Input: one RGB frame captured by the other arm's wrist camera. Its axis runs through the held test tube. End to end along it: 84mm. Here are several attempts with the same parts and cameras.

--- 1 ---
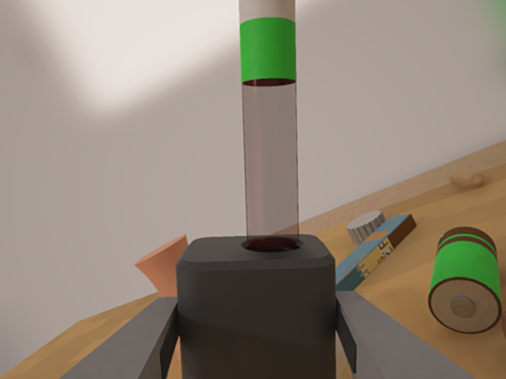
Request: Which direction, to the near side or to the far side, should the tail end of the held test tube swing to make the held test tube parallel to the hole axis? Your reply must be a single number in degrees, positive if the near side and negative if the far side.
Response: 0
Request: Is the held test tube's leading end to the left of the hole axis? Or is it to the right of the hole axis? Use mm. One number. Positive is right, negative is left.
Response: 0
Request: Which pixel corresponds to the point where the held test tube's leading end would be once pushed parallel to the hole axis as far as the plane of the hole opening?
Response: (272, 243)

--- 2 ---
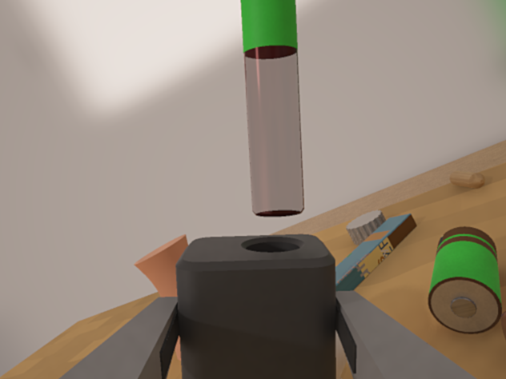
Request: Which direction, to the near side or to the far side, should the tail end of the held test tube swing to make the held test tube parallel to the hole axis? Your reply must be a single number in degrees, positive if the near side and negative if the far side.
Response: 1
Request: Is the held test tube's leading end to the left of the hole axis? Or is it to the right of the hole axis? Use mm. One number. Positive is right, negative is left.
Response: 2
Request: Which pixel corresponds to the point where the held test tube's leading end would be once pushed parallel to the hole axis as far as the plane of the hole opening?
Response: (279, 242)

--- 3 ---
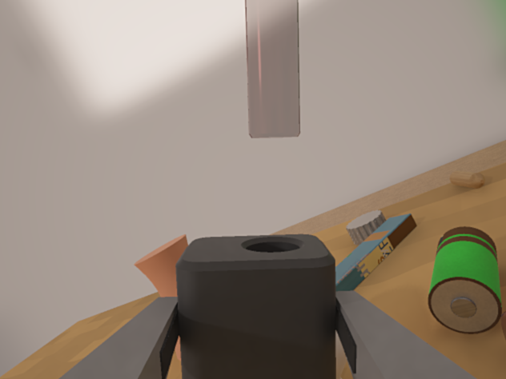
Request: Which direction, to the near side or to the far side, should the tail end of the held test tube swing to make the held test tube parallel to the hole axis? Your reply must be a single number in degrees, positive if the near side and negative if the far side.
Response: 0
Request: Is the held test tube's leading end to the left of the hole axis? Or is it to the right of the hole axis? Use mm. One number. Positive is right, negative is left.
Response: 1
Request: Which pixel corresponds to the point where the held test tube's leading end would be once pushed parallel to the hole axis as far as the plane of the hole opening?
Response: (277, 239)

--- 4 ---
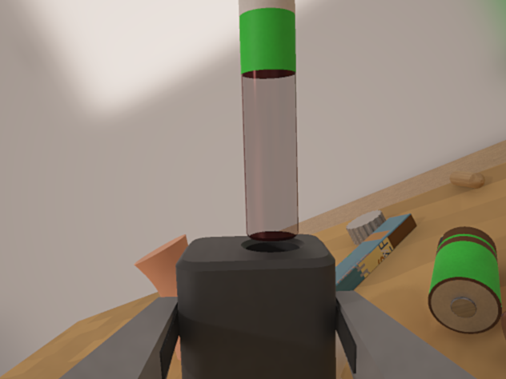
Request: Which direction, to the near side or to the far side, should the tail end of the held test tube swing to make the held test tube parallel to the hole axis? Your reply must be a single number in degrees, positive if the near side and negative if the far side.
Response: 0
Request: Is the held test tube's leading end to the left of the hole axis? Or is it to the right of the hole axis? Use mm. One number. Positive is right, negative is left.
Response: 0
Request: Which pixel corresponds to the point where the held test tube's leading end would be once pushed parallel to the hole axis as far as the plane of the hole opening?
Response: (272, 243)
